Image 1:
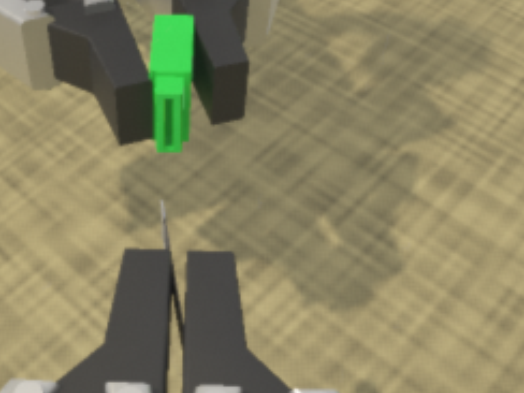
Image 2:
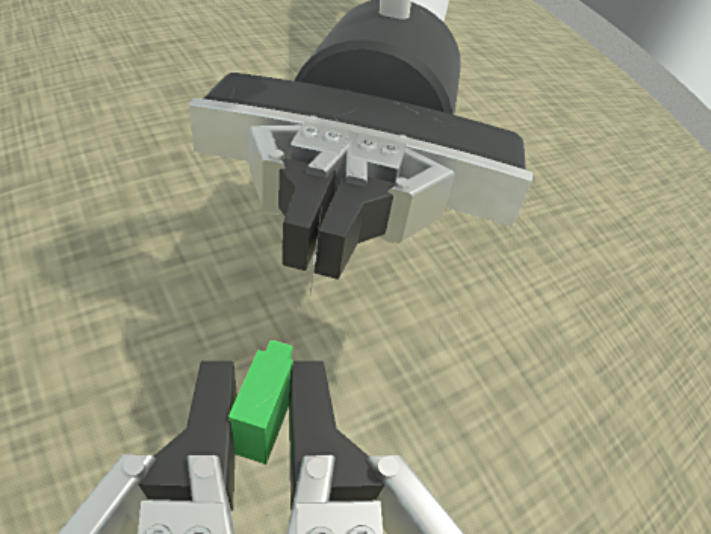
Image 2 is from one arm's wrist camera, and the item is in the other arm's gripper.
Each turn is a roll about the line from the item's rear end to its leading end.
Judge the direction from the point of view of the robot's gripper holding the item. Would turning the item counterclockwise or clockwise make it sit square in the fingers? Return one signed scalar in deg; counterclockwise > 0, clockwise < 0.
-1
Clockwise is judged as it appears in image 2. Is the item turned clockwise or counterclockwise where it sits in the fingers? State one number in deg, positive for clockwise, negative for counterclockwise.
1
